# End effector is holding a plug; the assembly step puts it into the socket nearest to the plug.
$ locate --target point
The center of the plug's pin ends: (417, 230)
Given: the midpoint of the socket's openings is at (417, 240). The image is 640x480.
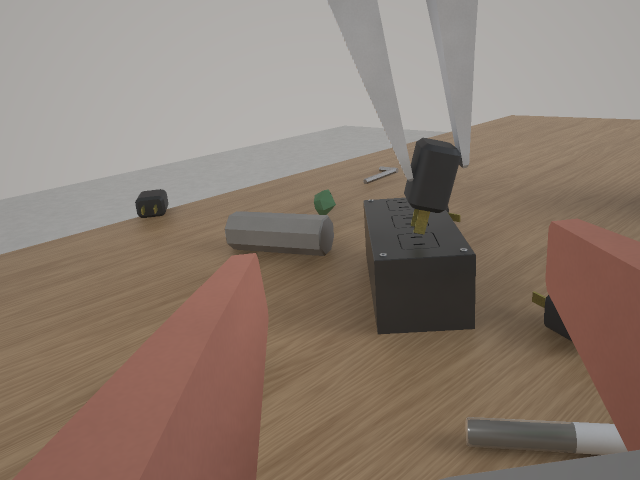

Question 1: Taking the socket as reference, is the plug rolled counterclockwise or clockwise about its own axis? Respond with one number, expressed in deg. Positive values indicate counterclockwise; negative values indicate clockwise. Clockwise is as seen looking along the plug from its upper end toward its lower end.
0
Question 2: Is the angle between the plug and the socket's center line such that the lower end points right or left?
left
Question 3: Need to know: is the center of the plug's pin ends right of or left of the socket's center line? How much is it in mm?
0.3 mm left
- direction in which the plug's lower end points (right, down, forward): [-0.18, 0.93, 0.33]
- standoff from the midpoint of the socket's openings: 6.8 mm
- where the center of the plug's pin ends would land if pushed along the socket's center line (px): (417, 241)
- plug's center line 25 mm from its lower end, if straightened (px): (416, 188)
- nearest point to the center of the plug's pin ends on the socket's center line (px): (417, 229)
